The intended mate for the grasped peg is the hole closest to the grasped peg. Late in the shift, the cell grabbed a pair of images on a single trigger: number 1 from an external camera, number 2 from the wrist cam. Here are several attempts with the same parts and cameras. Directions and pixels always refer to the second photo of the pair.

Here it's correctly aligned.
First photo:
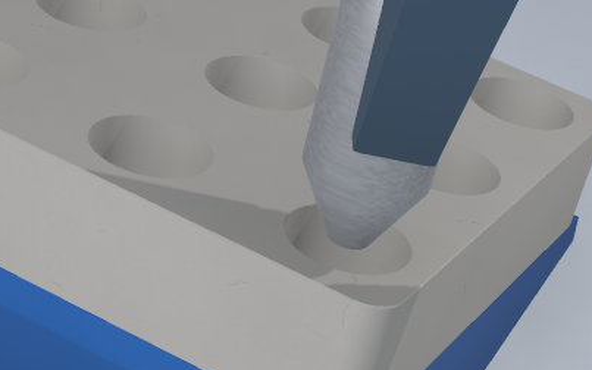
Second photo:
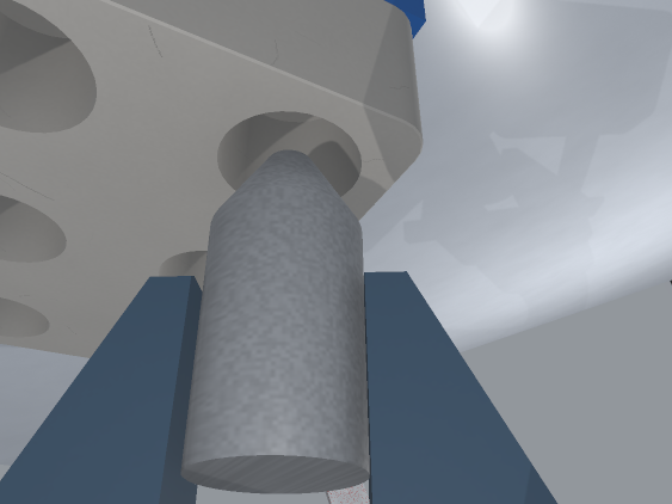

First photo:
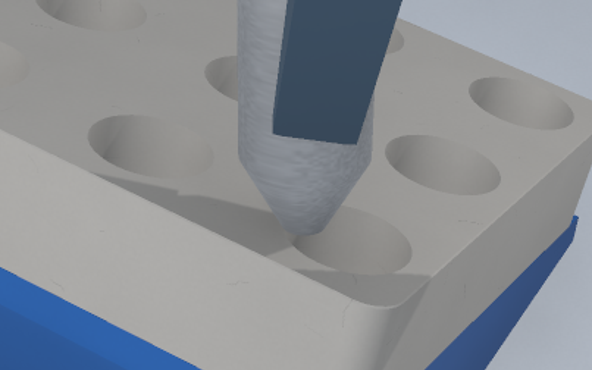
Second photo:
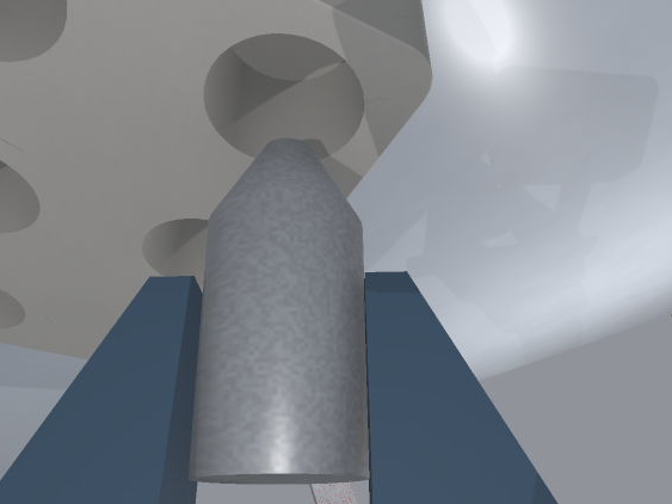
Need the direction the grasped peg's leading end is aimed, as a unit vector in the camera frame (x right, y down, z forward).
[-0.01, -0.93, 0.36]

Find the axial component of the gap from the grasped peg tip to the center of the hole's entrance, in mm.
1.0

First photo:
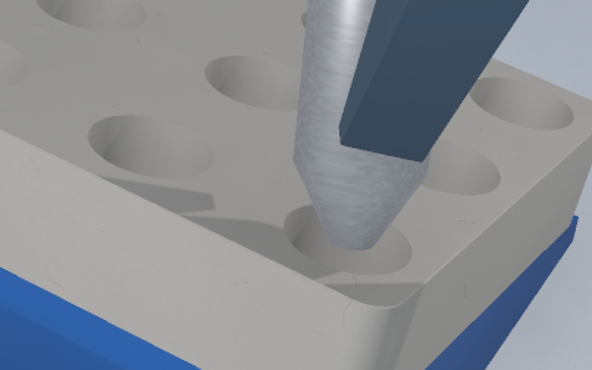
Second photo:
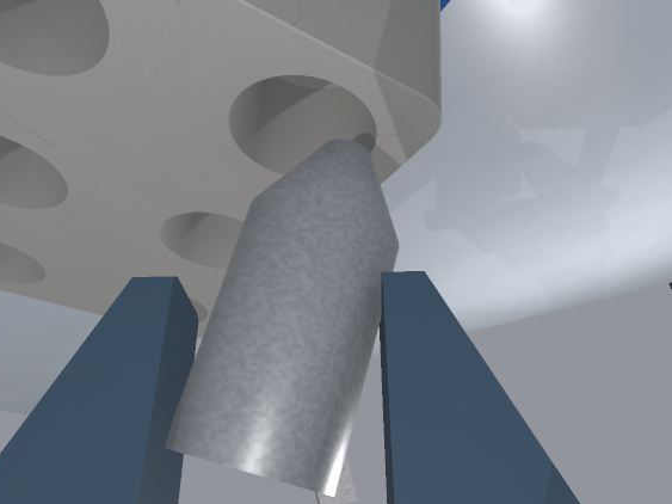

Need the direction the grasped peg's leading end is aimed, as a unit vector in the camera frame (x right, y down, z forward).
[0.26, -0.91, 0.32]

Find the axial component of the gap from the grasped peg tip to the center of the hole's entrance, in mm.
3.5

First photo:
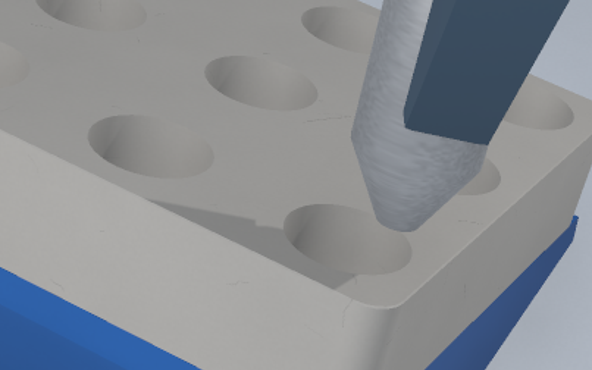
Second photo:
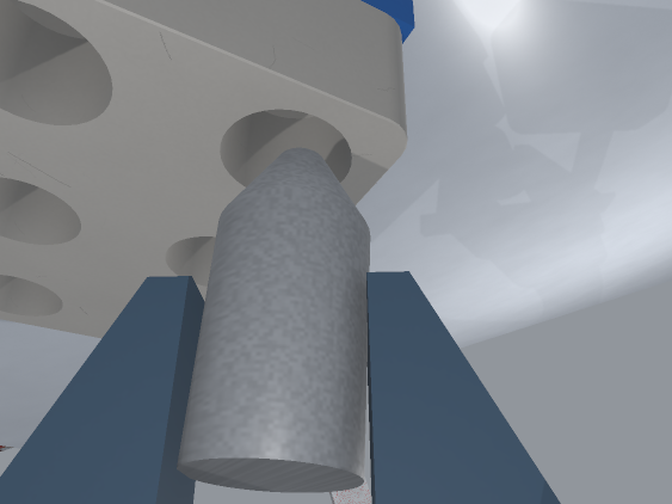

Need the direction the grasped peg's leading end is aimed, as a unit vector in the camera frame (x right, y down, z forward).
[0.05, -0.89, 0.46]

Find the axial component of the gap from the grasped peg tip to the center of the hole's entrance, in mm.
7.5

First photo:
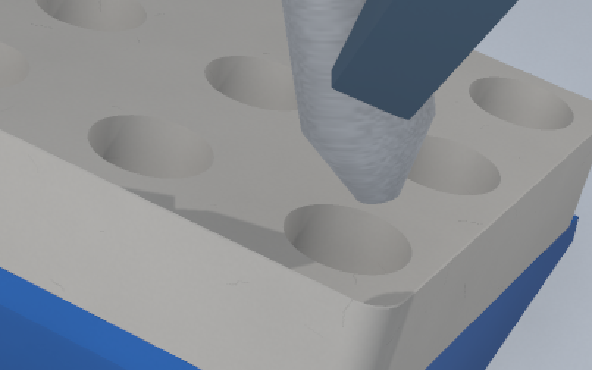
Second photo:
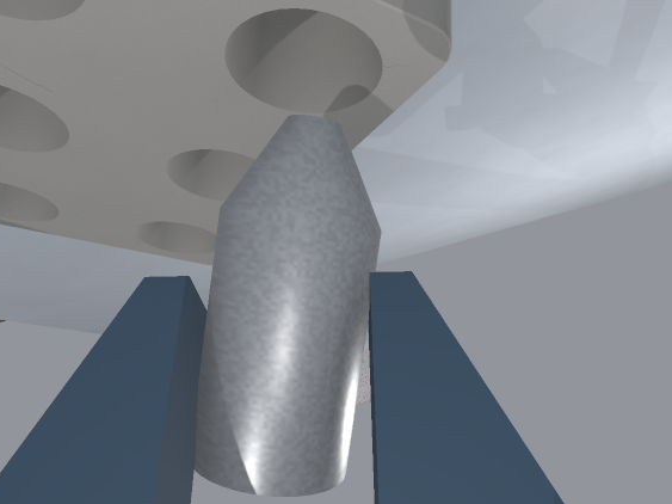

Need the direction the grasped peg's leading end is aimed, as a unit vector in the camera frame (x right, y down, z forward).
[0.14, -0.99, -0.08]

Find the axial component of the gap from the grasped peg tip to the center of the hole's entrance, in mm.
11.3
